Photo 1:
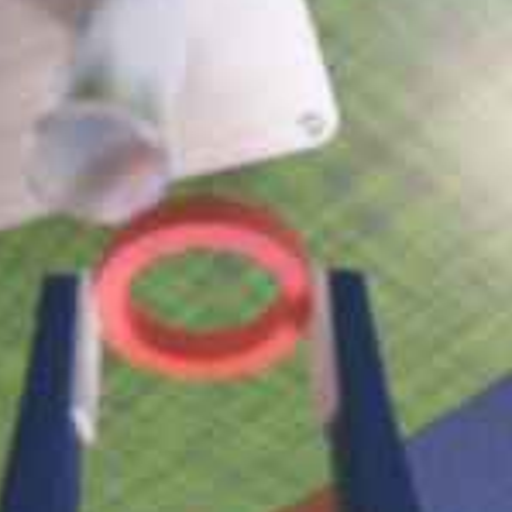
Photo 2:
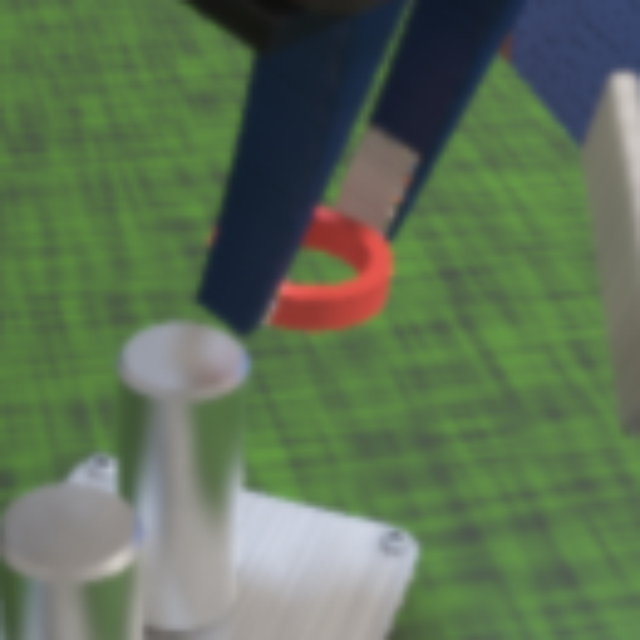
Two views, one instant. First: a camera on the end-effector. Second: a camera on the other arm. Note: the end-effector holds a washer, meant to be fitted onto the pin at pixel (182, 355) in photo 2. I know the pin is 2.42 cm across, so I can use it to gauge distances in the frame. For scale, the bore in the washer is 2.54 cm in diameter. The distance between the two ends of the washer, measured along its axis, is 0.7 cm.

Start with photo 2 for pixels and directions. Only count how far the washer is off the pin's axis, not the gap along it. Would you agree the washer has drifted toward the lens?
No
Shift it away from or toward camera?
Toward
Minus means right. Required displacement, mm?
20 mm
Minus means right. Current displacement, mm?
-20 mm
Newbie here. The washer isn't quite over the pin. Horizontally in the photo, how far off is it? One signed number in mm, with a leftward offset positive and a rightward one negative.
-20 mm
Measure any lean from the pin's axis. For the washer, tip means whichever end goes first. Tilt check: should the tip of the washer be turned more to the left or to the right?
right
